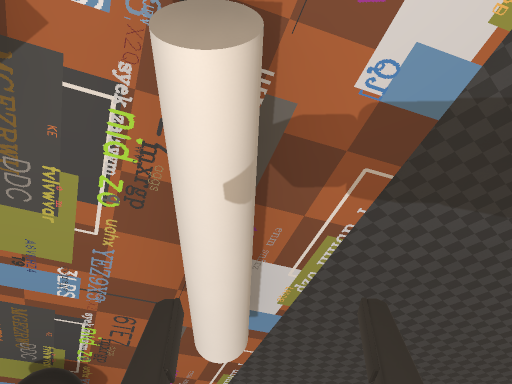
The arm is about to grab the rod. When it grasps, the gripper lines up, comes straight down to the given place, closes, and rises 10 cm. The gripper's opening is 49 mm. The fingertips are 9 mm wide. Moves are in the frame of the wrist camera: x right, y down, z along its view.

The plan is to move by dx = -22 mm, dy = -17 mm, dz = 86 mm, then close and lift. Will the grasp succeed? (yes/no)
yes

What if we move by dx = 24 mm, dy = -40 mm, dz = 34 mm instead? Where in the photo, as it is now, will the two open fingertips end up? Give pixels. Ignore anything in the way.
(265, 168) and (404, 167)

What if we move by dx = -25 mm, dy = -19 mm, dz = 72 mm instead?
(154, 220) and (264, 219)

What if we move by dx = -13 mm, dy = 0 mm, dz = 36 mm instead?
(164, 279) and (300, 279)

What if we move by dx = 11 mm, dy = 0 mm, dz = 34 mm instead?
(228, 280) and (366, 280)
